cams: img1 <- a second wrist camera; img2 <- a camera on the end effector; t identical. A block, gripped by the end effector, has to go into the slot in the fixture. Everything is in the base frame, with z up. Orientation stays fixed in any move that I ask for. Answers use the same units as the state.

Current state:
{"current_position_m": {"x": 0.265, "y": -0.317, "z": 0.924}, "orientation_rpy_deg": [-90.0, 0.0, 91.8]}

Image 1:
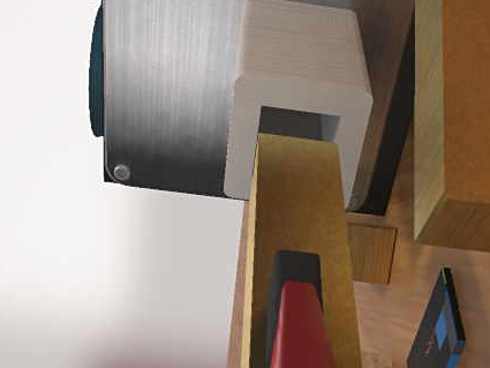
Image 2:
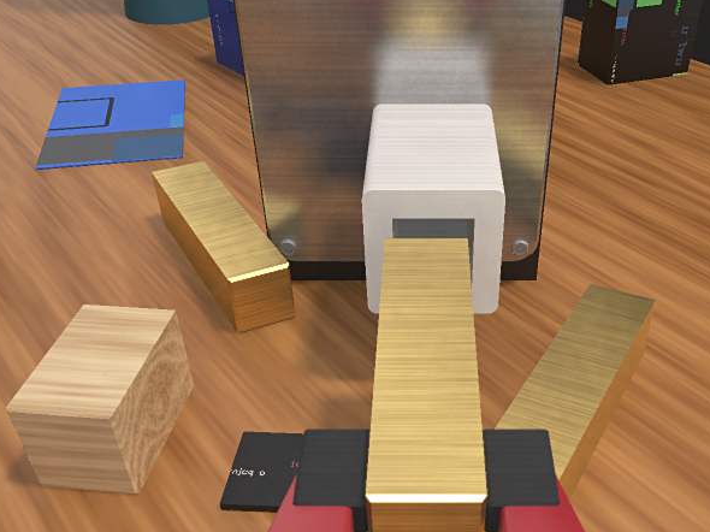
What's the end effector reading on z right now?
0.924 m
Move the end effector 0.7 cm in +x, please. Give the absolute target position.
{"x": 0.272, "y": -0.317, "z": 0.924}
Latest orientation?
[-90.0, 0.0, 91.8]
